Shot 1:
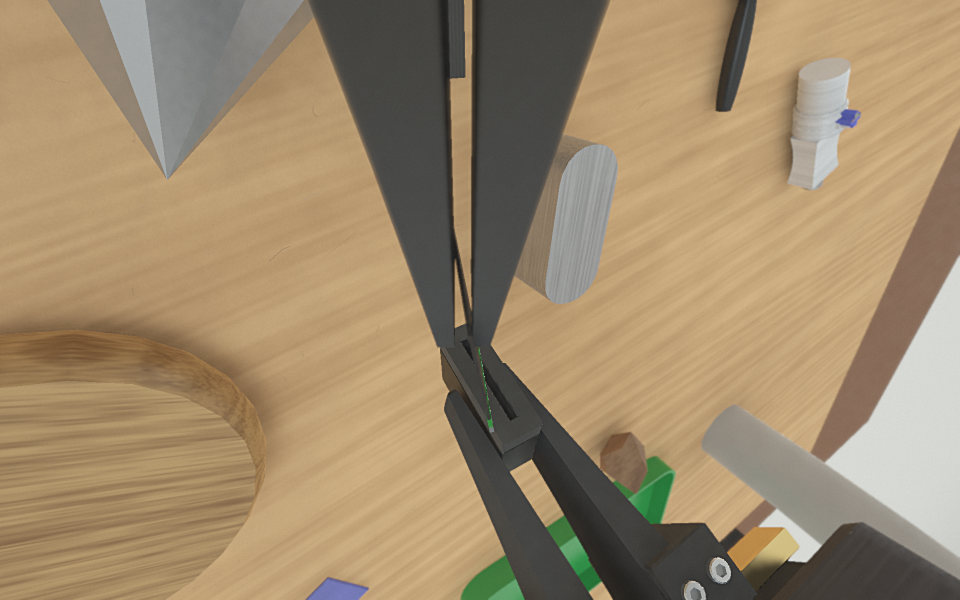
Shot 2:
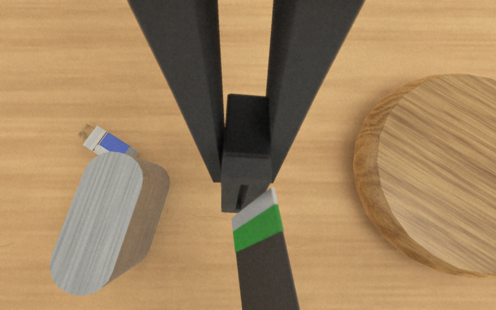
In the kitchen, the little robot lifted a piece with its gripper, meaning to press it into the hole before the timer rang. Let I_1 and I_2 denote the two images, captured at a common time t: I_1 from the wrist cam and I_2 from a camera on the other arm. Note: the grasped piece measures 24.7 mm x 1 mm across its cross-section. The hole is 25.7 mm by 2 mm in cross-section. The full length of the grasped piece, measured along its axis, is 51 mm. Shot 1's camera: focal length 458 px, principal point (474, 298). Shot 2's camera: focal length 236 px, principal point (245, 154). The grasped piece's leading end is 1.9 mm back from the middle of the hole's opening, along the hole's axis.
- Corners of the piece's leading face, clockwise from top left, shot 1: (474, 339), (477, 339), (494, 431), (490, 432)
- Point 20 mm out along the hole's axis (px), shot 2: (238, 279)
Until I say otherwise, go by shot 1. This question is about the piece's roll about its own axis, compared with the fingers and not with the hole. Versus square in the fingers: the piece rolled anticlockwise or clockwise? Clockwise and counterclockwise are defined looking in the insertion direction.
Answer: Anticlockwise
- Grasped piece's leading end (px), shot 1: (483, 383)
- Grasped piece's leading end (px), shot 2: (249, 205)
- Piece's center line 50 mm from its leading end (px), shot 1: (458, 267)
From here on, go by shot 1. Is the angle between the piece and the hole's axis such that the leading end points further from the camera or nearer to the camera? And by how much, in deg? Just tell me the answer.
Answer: Further, 9°
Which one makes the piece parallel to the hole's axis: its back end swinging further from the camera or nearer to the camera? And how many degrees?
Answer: Further, 9°
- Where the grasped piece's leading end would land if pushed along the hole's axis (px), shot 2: (249, 198)
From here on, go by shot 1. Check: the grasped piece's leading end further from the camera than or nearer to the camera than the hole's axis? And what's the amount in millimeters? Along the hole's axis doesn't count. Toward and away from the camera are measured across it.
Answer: Nearer, 3 mm
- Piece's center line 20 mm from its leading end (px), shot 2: (262, 288)
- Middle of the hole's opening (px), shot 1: (487, 376)
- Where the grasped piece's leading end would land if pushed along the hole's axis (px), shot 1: (483, 386)
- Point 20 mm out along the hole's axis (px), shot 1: (490, 331)
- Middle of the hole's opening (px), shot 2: (241, 199)
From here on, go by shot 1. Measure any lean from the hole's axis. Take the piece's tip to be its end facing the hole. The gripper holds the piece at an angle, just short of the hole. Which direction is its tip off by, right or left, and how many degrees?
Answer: Right, 6 degrees
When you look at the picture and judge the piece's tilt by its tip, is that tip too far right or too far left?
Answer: The tip is too far right.
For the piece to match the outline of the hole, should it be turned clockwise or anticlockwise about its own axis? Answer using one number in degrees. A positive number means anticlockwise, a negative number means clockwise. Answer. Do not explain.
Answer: 20
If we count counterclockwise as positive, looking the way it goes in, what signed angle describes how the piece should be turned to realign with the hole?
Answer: 20°
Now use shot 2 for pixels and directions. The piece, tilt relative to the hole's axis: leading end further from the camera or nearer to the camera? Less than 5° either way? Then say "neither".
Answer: neither
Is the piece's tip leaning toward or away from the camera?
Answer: It's leaning away from the camera.
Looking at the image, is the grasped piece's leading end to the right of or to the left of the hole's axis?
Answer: Right
